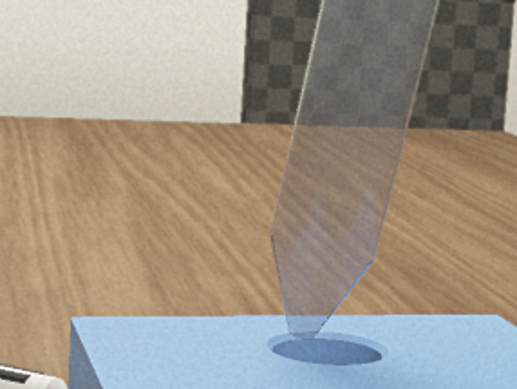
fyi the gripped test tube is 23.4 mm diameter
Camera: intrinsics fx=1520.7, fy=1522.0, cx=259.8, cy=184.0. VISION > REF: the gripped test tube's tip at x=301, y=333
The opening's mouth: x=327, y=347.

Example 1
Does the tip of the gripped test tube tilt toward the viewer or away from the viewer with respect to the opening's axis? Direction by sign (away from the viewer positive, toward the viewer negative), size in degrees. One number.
+8
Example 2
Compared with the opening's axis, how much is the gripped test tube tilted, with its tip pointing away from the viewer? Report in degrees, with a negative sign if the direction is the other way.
+8
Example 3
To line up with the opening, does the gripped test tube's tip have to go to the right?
yes
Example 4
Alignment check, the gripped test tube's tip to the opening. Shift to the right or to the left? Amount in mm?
6 mm right
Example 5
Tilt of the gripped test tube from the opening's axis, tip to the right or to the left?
left
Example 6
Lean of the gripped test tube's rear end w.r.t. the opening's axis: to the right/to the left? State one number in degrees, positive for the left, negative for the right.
-9
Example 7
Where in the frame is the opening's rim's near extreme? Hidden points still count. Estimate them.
x=326, y=362
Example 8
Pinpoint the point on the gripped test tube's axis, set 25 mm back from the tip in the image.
x=326, y=228
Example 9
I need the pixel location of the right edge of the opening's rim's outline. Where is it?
x=382, y=351
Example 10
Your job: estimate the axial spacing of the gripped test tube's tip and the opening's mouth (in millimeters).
3
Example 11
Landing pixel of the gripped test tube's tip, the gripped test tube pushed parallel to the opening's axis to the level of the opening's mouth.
x=300, y=346
